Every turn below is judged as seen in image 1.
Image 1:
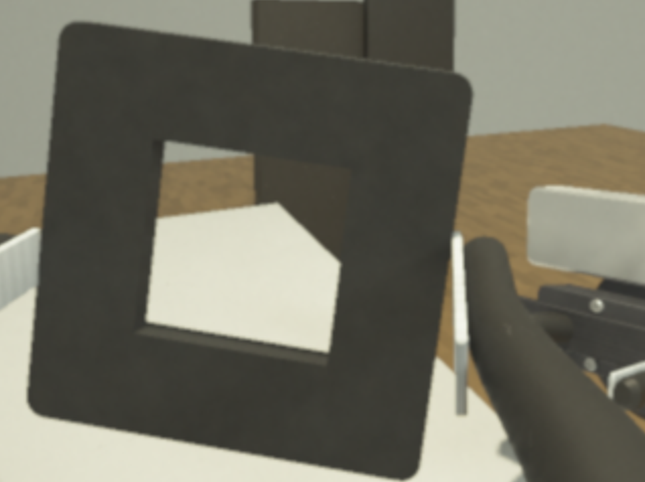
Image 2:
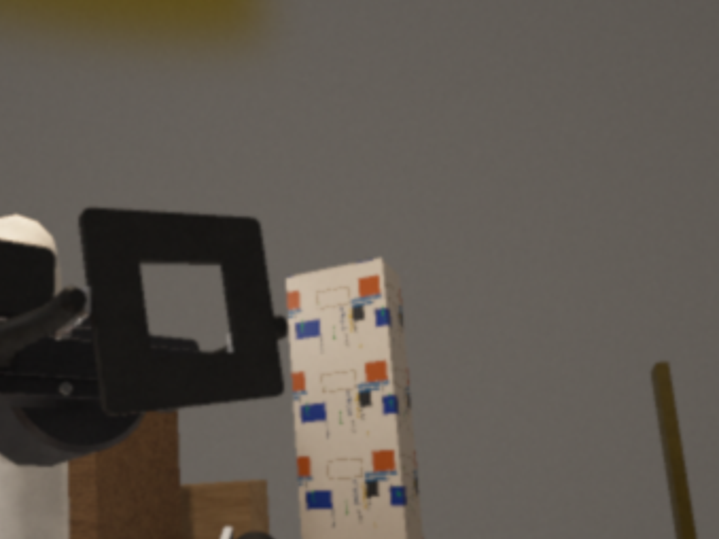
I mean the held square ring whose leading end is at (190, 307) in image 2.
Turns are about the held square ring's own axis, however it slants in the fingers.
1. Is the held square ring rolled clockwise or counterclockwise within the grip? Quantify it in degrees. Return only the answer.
clockwise, 8°

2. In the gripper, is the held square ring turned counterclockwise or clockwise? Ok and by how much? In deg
clockwise, 8°
